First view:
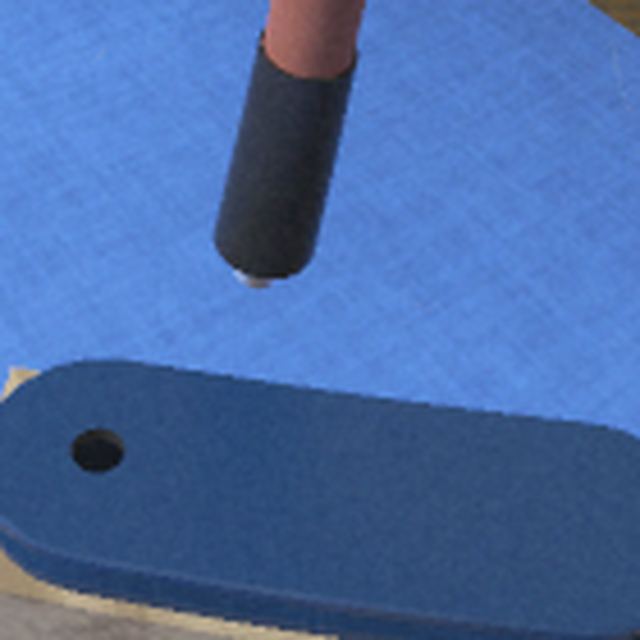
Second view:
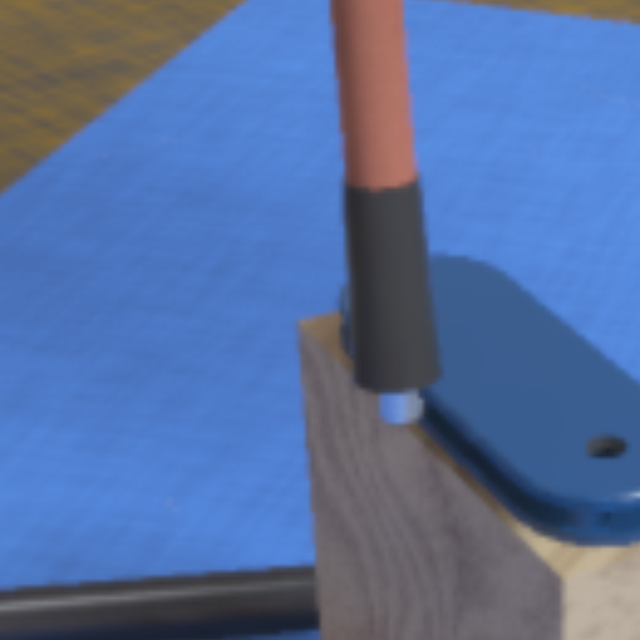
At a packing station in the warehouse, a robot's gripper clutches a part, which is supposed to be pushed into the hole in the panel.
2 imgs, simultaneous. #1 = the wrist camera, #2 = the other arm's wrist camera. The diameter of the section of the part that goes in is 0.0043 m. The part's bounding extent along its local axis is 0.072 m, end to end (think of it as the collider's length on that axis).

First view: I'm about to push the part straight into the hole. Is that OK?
No. Tilt the part's tail end 6° left and 3° away from the camera, pivoting on its tip. Shift the part 1.43 cm left and 1.74 cm toward the camera. Then push it straight in.
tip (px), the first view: (256, 272)
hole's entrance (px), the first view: (97, 450)
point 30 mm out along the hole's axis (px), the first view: (83, 212)
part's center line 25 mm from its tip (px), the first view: (302, 75)
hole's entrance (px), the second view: (606, 447)
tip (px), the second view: (400, 415)
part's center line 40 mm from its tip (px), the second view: (371, 67)
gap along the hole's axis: 0.48 cm
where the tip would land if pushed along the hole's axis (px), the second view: (402, 452)
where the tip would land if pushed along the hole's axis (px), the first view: (254, 305)
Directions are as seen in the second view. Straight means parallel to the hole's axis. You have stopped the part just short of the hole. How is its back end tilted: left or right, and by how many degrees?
Left, 2°
